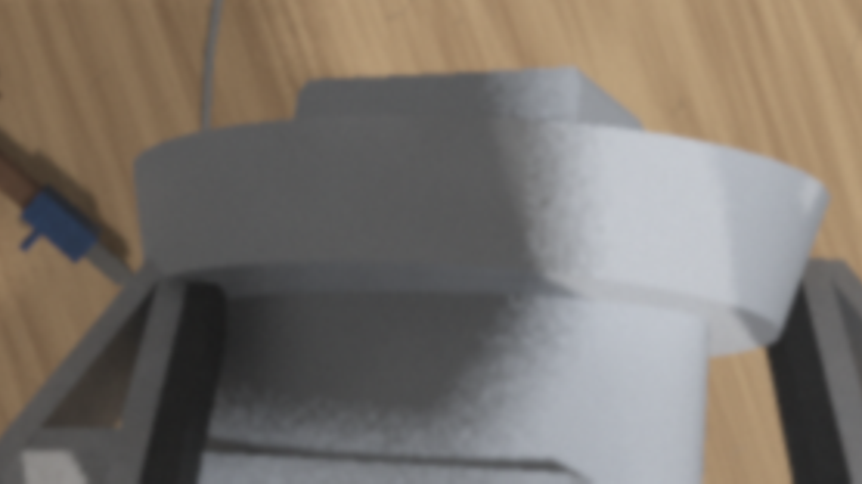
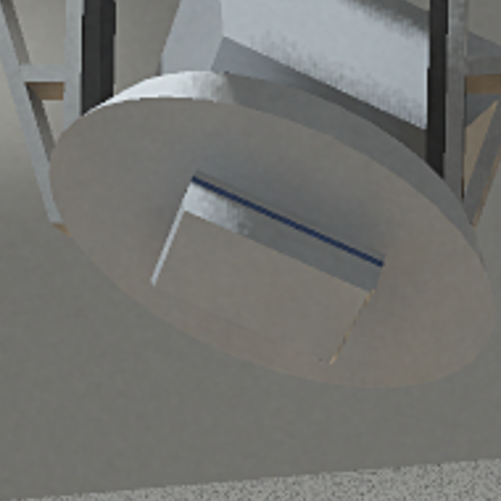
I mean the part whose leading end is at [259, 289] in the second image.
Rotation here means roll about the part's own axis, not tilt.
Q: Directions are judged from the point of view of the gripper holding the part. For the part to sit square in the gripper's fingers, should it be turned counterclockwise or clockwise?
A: clockwise
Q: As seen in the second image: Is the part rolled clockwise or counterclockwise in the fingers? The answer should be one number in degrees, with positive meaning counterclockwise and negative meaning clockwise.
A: -26
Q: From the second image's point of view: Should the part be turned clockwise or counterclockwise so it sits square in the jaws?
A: counterclockwise
